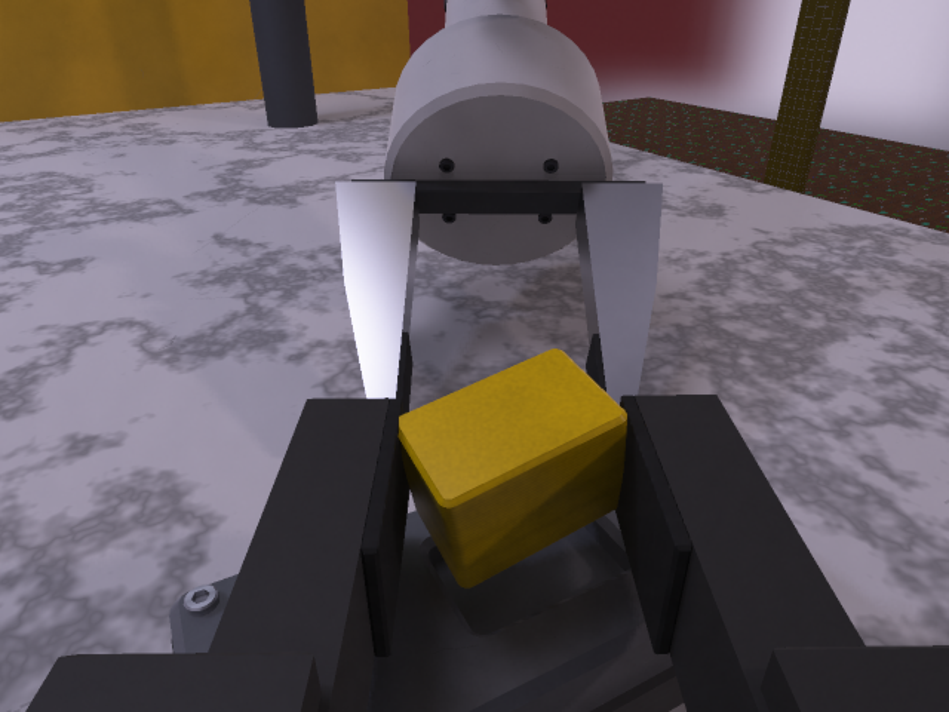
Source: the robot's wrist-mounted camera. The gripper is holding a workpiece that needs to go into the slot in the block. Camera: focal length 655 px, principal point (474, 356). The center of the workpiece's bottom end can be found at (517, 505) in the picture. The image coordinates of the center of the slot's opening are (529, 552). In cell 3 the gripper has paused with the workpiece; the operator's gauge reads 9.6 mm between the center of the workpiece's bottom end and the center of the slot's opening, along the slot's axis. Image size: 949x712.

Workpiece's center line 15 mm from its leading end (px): (510, 449)
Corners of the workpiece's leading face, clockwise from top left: (418, 505), (559, 436), (620, 504), (465, 588)
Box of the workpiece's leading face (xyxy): [418, 436, 620, 588]
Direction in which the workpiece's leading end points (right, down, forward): [0.11, 0.75, 0.65]
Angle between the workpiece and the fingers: 79°
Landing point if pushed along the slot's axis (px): (516, 544)
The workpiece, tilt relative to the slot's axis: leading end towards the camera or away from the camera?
Away
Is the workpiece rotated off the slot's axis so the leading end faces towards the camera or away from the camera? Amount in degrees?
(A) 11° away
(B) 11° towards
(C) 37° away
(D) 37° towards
A
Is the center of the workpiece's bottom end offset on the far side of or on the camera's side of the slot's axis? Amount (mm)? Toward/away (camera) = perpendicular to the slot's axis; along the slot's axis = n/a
1.6 mm to the far side
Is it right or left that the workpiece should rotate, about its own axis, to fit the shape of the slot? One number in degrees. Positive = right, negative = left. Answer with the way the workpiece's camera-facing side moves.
0
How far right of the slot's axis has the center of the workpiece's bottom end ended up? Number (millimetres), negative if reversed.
-2.5
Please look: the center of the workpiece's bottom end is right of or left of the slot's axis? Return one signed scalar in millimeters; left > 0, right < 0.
2.5
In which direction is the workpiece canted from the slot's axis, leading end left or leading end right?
Right
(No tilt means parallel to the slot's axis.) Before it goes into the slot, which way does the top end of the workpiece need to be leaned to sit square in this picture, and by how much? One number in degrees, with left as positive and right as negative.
-5°
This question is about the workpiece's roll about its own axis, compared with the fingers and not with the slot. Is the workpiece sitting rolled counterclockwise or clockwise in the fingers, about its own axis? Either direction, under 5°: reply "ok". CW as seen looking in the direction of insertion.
Counterclockwise
